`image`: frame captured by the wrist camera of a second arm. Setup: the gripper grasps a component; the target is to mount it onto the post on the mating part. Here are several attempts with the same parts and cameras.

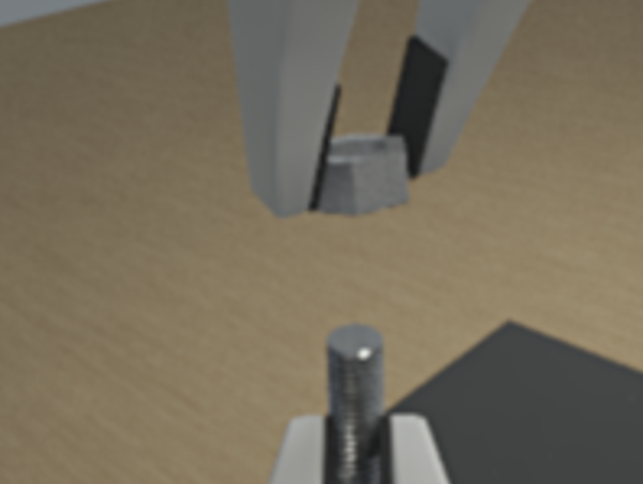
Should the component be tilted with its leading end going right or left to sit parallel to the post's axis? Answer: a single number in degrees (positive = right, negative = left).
-5
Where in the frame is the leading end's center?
[357, 199]
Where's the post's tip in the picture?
[355, 338]
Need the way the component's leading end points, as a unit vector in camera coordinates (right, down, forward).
[0.10, 0.95, 0.30]

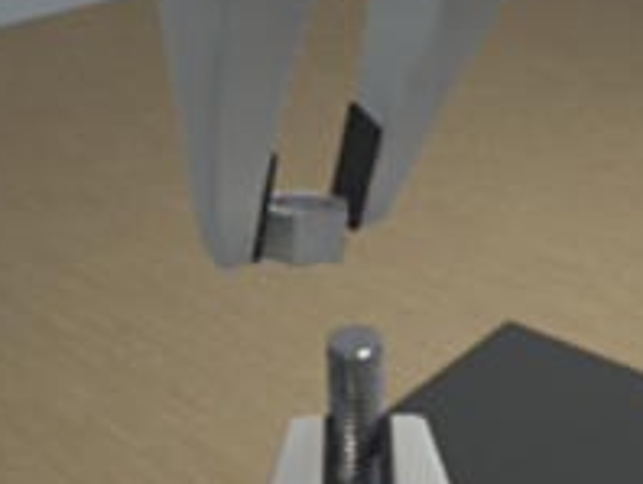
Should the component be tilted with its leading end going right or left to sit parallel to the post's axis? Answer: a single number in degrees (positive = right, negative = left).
+4
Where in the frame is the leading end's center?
[297, 250]
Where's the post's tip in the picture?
[355, 338]
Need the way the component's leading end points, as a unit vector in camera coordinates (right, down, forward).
[-0.06, 0.97, 0.24]

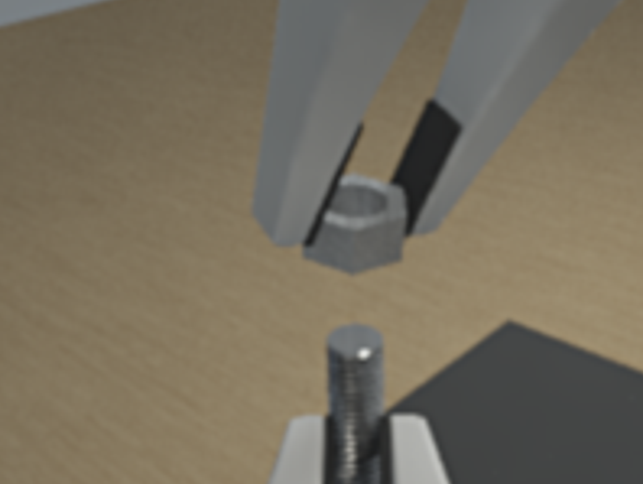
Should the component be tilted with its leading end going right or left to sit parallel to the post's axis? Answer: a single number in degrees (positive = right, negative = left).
+3
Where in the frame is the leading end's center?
[352, 245]
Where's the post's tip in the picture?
[355, 338]
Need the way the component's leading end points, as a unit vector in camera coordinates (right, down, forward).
[-0.04, 0.87, 0.49]

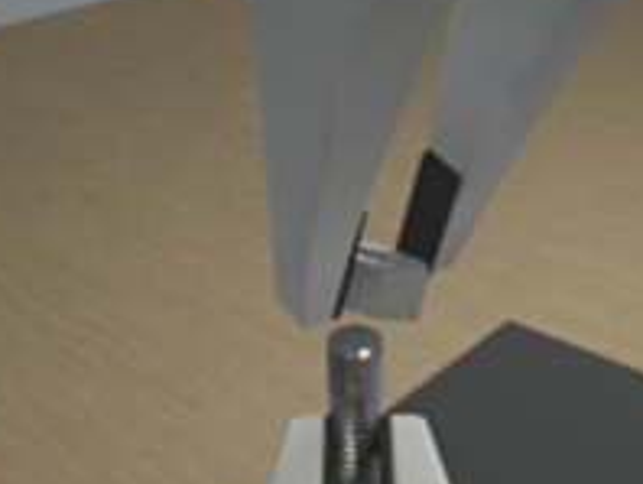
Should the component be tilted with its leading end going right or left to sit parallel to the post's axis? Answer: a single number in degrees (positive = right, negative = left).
+14
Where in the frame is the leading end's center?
[367, 304]
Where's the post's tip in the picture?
[355, 338]
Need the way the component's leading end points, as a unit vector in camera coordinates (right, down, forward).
[-0.23, 0.96, 0.13]

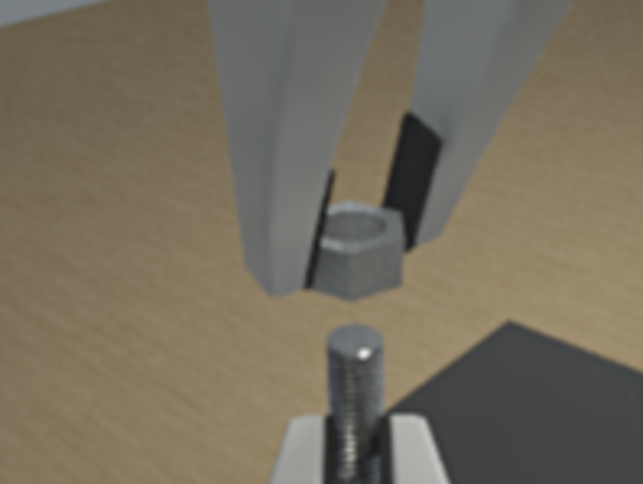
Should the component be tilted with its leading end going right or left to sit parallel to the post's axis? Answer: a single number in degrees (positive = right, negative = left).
0
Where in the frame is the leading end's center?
[351, 273]
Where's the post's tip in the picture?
[355, 338]
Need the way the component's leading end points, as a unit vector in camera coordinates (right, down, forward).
[0.01, 0.91, 0.42]

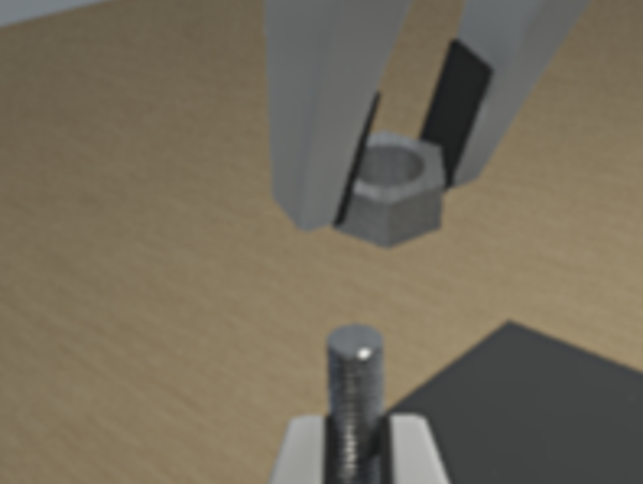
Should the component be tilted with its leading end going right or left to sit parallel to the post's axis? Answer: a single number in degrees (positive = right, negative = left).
+1
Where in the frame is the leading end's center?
[385, 211]
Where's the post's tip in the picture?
[355, 338]
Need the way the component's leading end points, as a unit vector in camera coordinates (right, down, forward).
[0.00, 0.79, 0.61]

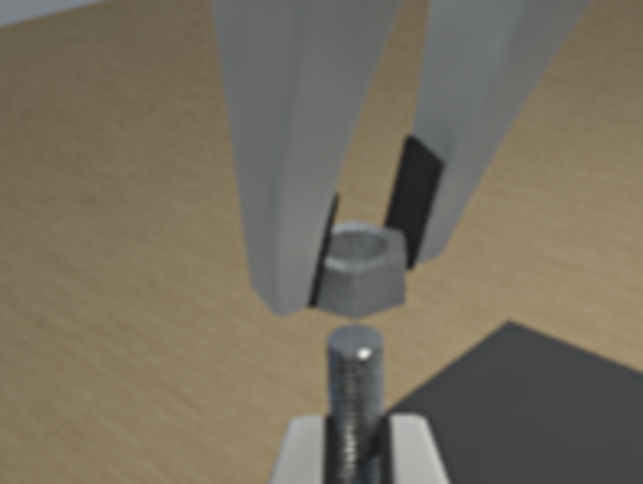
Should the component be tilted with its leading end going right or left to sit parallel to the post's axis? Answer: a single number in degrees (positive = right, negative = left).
0
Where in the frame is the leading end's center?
[354, 291]
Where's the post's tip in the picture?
[355, 338]
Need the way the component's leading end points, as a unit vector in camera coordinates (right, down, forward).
[0.01, 0.91, 0.42]
